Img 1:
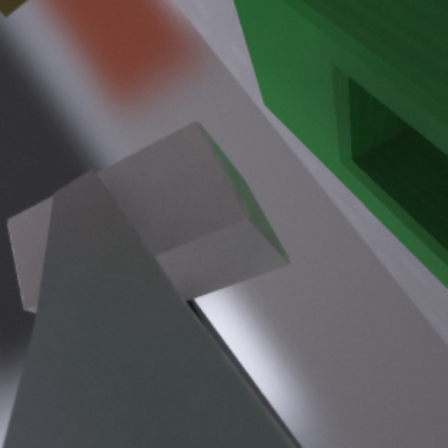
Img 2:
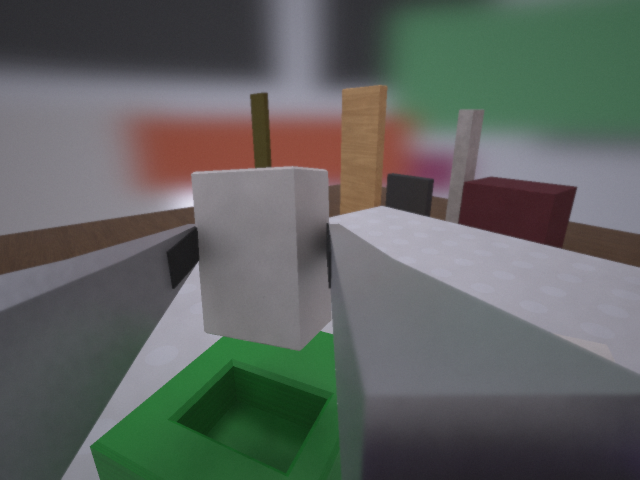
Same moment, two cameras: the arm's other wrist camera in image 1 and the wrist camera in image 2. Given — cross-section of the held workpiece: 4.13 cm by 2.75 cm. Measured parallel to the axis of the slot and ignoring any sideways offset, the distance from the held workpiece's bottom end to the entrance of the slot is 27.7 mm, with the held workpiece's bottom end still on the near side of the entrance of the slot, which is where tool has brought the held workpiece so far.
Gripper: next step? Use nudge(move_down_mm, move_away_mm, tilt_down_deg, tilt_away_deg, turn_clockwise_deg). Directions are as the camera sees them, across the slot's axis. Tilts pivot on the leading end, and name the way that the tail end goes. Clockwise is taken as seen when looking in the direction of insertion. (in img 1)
nudge(12.4, -4.0, 7, -8, 1)

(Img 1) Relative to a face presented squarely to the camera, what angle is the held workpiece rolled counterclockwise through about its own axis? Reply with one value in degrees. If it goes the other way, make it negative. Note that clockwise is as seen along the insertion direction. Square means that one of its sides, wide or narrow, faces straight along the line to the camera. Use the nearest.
23

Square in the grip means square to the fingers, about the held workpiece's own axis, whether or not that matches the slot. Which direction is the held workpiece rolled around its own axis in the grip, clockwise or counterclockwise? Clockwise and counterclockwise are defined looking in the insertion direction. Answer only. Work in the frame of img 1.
Clockwise

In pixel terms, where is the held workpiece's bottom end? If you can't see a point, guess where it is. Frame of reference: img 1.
(247, 194)

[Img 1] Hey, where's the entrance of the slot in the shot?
(398, 175)

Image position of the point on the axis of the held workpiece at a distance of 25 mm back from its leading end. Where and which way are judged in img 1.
(158, 233)

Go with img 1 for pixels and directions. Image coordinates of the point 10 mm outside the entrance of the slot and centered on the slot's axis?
(354, 198)

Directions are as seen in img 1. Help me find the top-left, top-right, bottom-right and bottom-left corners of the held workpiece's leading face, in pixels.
(200, 123), (245, 180), (290, 260), (250, 214)

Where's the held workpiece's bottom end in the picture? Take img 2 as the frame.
(269, 327)

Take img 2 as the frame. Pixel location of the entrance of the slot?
(254, 406)

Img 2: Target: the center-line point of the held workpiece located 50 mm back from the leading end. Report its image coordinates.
(263, 200)

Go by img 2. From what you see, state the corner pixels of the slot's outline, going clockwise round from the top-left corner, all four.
(175, 417), (232, 362), (327, 395), (285, 468)

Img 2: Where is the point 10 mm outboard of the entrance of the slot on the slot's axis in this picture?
(252, 385)

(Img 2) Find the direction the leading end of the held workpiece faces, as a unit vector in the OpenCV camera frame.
[0.03, 0.99, 0.15]

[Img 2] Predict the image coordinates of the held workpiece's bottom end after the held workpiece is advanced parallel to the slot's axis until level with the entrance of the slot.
(273, 383)

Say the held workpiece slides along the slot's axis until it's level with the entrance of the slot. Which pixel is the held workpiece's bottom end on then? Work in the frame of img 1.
(353, 134)
